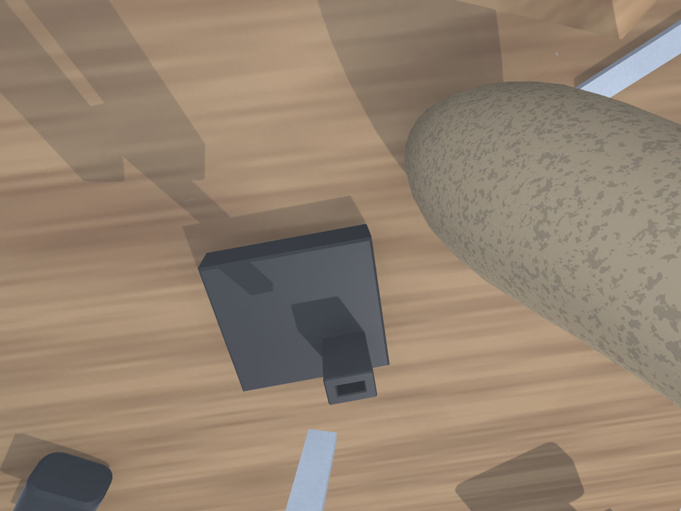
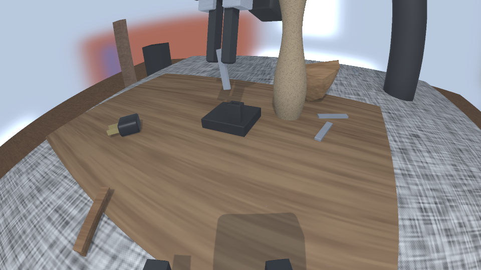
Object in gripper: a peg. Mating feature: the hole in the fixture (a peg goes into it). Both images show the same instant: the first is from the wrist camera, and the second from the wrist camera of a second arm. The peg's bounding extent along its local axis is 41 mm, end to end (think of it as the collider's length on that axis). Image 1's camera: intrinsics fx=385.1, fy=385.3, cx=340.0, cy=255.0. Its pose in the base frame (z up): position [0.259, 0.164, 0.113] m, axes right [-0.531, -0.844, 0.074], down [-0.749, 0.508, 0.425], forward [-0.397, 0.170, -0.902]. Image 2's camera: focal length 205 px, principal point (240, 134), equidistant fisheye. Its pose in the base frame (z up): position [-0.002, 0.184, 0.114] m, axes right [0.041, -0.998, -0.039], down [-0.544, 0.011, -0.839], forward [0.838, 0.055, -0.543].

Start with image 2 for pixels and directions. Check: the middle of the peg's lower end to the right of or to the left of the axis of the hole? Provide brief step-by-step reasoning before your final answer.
Tip at (227, 89), hole at (235, 103)
Gap along the axis ≈ 13.6 mm
Pushed straight in, it lands at (228, 101)
Its miss has a component of 7.4 px to the left
Scale that way ≈ 0.99 px/mm
Offset = 7.4 / 0.99 = 7.5 mm
Answer: left
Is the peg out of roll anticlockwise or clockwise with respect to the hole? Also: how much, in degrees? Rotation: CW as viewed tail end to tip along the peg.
clockwise, 10°
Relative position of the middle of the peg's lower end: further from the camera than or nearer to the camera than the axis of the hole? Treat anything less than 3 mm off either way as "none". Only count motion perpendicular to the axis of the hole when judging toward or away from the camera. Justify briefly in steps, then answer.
Image 2: tip at (227, 89), hole at (235, 103)
Image 1: tip at (322, 434), hole at (350, 389)
Let g be the gap along the axis, d the offset away from image 2's camera, and s the offset to the right in image 2
s ≈ -7.5 mm
In image 2 it looks 14.1 mm out along the axis: 0.91 g + 0.41 d + 0.01 s = 14.1
In image 1 it looks 9.8 mm out along the axis: 0.7 g - 0.61 d - 0.37 s = 9.8
Solving: g = 13.7 mm, d = 4.2 mm
Answer: further
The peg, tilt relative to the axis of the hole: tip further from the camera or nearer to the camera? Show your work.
If it were straight, the peg would be seen about 70° from end-on
It's seen about 82° from end-on
Its tail end leans 82 - 70 = 12° further from the camera, so its tip points nearer to the camera
Answer: nearer
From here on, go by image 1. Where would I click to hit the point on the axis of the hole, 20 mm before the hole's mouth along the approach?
(359, 451)
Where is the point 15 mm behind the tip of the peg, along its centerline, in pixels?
(309, 488)
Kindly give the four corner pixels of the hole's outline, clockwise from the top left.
(335, 386), (363, 381), (365, 391), (337, 396)
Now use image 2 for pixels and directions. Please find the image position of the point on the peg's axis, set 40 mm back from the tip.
(219, 49)
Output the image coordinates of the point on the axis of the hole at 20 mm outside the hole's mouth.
(234, 84)
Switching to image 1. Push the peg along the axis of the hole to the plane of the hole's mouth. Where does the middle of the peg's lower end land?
(321, 394)
